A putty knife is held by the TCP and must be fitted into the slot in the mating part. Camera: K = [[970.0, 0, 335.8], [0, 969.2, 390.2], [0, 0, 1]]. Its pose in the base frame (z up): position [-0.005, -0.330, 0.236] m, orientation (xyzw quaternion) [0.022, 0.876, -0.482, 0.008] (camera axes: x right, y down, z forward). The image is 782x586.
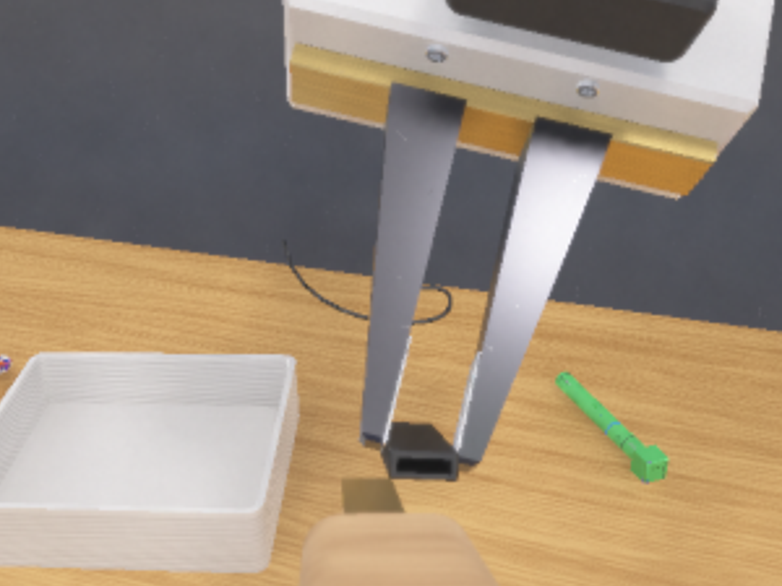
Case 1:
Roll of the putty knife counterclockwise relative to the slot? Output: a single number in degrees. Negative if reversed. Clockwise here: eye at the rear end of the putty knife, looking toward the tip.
3

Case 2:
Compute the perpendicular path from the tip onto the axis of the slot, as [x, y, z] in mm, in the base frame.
[-11.9, -1.1, 2.1]

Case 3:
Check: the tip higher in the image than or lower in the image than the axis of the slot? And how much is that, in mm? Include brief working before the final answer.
Tip at [365, 480], slot at [424, 465]
Gap along the axis ≈ 0.2 mm
Pushed straight in, it lands at [365, 480]
Its miss has a component of 14.3 px down in the image
Scale that way ≈ 4.94 px/mm
Offset = 14.3 / 4.94 = 2.9 mm
Answer: 2.9 mm lower

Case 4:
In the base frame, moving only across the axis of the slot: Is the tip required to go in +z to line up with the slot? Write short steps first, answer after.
Move right ≈ 11.8 mm, along [-1.00, 0.02, -0.04]
Move down in the image ≈ -2.9 mm, along [0.05, 0.46, -0.89]
z: 11.8 × -0.04 + -2.9 × -0.89 = 2.1 mm
Answer: Yes

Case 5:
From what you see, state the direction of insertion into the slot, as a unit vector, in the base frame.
[0.00, -0.89, -0.46]

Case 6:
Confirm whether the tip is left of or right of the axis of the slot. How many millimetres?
11.8 mm left

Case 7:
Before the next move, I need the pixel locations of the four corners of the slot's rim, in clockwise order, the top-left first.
[397, 457], [452, 459], [451, 474], [396, 472]

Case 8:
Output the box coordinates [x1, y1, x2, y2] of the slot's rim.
[396, 457, 452, 474]

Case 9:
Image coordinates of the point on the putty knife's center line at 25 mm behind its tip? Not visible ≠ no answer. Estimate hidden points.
[371, 505]

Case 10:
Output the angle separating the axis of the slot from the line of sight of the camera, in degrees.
11

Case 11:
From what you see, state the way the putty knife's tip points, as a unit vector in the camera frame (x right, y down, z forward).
[-0.01, -0.08, 1.00]

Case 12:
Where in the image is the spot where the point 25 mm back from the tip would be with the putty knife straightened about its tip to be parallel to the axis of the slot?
[371, 505]
